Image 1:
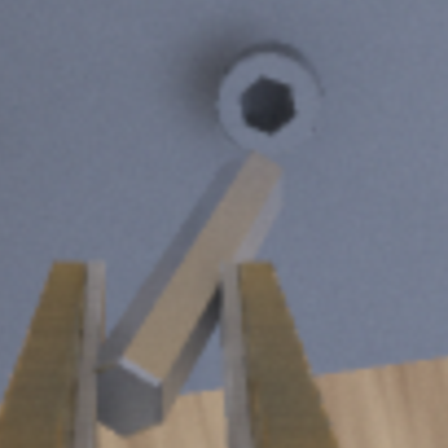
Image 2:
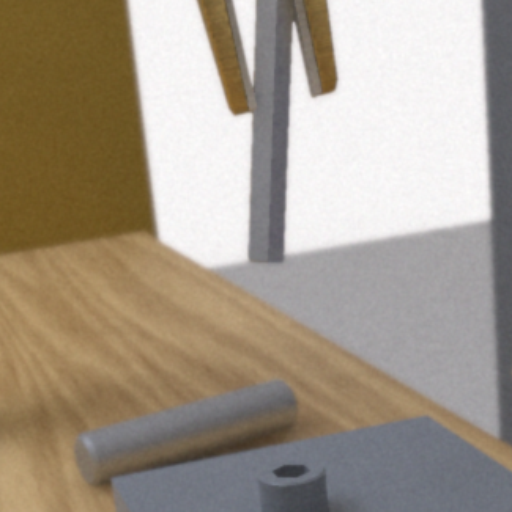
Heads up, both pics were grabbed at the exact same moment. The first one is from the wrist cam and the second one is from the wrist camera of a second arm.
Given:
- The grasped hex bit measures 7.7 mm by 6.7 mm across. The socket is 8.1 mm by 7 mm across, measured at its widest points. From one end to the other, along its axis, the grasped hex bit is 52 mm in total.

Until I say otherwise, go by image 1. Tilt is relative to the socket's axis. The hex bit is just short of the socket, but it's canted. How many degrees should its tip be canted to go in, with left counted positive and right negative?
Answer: +8.5°

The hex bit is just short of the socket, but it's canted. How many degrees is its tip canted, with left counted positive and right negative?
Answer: -8.5°

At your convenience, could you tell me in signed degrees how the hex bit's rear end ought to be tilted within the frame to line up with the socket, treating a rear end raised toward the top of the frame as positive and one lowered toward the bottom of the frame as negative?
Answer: +7.2°

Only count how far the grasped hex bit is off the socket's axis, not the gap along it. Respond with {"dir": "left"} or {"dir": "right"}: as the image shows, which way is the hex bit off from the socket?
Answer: {"dir": "right"}

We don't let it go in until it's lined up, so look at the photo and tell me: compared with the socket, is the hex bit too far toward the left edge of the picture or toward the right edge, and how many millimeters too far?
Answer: Toward the right edge, 0.8 mm

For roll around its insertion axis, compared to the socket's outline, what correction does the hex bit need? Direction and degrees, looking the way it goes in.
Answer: Counterclockwise 11.3°
